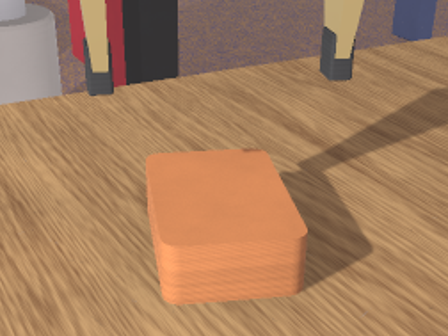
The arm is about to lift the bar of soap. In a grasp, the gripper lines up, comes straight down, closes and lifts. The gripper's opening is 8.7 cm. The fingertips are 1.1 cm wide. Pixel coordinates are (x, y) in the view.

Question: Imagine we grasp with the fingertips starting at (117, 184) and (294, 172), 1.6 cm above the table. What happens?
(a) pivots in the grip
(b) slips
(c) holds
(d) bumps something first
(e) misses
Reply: c
